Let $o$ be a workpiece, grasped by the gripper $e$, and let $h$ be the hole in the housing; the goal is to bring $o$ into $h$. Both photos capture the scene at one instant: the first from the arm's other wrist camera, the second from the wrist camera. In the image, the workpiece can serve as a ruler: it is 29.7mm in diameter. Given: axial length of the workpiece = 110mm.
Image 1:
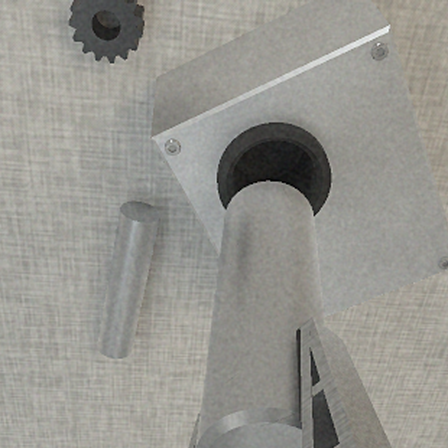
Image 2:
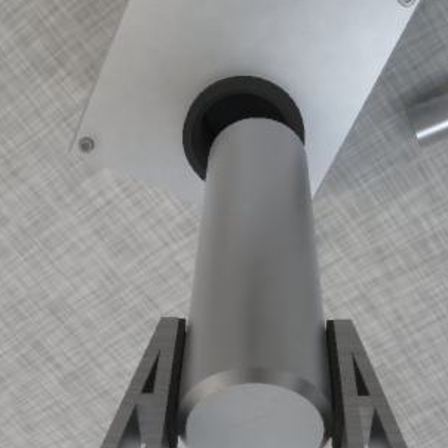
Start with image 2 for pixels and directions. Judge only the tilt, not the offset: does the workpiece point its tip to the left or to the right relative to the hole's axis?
Left
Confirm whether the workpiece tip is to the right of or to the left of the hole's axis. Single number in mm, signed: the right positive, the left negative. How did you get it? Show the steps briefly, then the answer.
Tip at (257,160), hole at (243,139)
Gap along the axis ≈ 18.5 mm
Pushed straight in, it lands at (259,139)
Its miss has a component of 15.8 px to the right
Scale that way ≈ 3.09 px/mm
Offset = 15.8 / 3.09 = 5.1 mm
So: 5.1
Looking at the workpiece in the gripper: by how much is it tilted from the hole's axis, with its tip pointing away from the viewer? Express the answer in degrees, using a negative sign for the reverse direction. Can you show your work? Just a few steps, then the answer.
If it were straight, the workpiece would be seen about 21° from end-on
It's seen about 27° from end-on
Its back end leans 27 - 21 = 6° away from the viewer, so its tip points toward the viewer
So: -6
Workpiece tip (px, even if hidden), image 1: (269,220)
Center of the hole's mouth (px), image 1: (274,183)
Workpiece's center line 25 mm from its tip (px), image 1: (268,258)
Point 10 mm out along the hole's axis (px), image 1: (277,197)
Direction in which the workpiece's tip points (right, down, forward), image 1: [0.02, -0.61, 0.79]
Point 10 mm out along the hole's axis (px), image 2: (242,149)
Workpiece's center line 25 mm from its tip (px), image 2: (257,201)
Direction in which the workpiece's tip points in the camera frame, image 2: [0.02, -0.61, 0.79]
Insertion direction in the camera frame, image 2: [0.04, -0.52, 0.85]
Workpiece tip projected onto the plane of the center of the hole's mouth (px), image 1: (264,193)
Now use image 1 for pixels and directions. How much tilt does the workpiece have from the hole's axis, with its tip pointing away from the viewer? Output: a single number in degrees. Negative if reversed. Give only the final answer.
4
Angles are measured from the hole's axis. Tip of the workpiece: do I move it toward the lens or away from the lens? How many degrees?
Toward the lens, 4°
